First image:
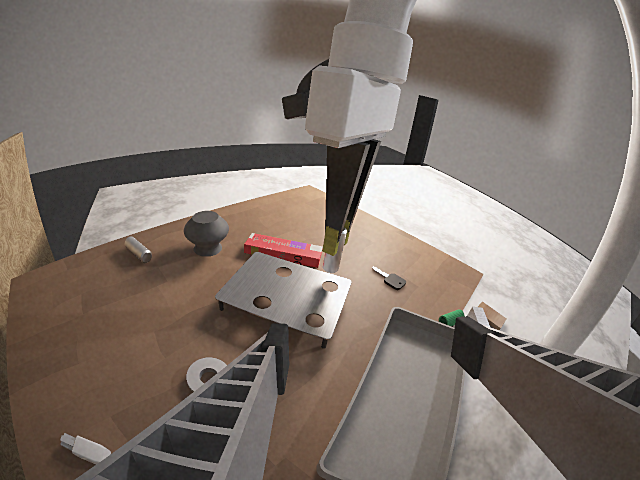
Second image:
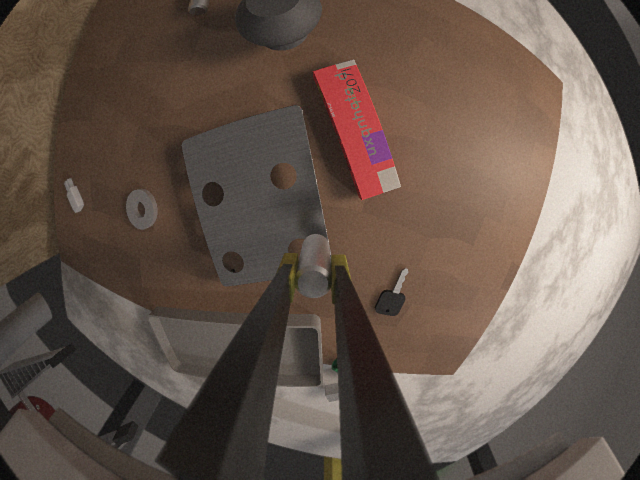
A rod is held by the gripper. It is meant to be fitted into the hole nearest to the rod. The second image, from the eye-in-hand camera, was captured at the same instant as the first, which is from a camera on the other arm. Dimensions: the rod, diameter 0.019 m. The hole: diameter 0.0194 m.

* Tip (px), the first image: (330, 269)
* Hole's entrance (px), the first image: (330, 286)
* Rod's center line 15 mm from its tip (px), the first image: (332, 258)
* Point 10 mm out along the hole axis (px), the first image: (331, 279)
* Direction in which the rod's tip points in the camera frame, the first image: [-0.14, 0.85, 0.51]
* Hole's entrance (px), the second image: (300, 250)
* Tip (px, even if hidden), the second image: (315, 246)
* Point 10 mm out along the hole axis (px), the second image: (299, 255)
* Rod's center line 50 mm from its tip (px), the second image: (313, 279)
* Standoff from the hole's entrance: 13.1 mm
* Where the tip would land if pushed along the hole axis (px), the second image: (316, 240)
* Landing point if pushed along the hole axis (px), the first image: (328, 277)

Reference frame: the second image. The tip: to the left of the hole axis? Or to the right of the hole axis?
Right

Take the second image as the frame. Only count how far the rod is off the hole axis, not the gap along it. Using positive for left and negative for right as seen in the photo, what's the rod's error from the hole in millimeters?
-10.8 mm

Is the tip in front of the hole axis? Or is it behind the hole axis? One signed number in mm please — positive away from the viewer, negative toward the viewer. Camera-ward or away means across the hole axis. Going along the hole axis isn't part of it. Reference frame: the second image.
-10.4

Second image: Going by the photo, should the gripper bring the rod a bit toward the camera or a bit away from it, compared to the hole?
A bit away from the camera, 10.4 mm.
